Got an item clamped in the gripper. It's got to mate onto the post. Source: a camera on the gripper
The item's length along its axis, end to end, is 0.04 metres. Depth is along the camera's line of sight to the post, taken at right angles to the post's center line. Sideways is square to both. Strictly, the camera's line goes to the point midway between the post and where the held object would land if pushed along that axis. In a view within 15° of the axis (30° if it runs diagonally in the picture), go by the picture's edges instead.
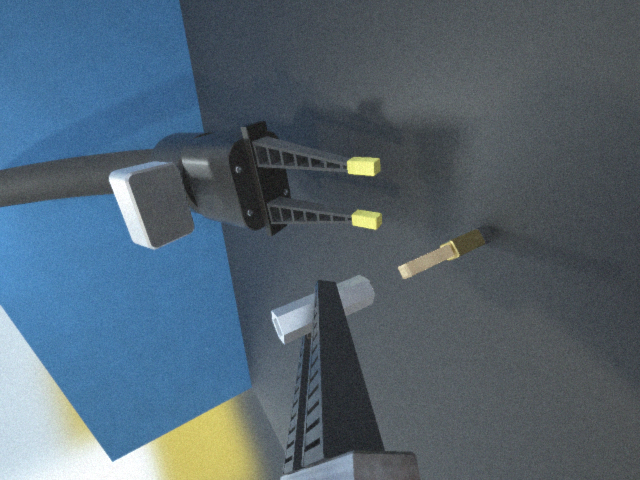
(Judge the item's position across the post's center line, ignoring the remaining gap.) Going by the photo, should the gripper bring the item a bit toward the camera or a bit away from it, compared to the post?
A bit away from the camera, 1 mm.
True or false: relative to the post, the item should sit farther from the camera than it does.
True
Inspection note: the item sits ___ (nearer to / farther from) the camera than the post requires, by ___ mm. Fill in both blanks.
Nearer to, 1 mm
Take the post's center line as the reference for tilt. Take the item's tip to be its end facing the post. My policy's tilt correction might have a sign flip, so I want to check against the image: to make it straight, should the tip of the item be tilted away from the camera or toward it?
The tip should be tilted away from the camera.
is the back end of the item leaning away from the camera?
yes
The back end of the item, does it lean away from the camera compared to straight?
Yes
